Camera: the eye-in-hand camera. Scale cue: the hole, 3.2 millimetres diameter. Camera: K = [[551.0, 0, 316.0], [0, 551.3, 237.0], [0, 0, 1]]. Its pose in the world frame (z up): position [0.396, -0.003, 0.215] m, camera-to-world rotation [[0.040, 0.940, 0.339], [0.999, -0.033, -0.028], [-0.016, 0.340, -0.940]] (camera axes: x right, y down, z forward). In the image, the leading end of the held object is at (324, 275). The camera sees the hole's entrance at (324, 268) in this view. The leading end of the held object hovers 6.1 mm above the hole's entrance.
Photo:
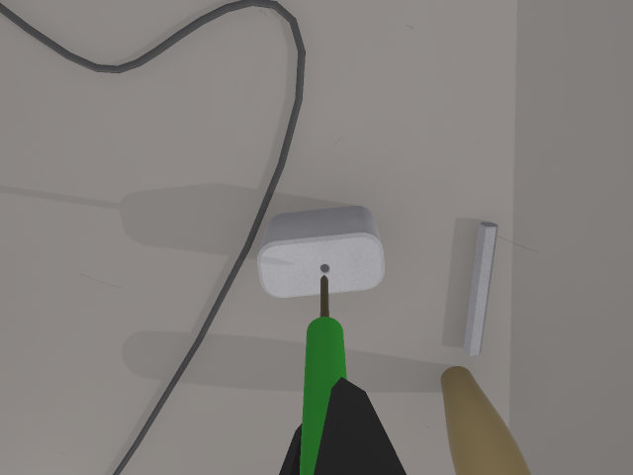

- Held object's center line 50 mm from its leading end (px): (325, 352)
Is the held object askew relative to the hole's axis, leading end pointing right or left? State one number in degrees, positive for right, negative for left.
0
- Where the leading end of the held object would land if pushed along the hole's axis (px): (324, 268)
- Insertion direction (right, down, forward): [0.02, -0.34, 0.94]
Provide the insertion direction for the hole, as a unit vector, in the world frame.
[0.00, 0.00, -1.00]
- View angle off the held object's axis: 23 degrees
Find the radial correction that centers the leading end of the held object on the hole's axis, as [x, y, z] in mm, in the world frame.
[0.2, 0.2, 0.0]
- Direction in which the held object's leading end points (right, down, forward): [0.01, -0.33, 0.94]
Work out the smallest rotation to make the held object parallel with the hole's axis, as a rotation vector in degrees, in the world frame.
[0, 0, 0]
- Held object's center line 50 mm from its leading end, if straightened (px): (323, 353)
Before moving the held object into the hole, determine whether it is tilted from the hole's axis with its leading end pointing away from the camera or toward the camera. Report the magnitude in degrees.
0 degrees
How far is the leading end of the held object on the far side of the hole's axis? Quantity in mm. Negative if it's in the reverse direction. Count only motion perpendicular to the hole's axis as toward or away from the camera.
0
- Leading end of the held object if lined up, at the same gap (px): (324, 275)
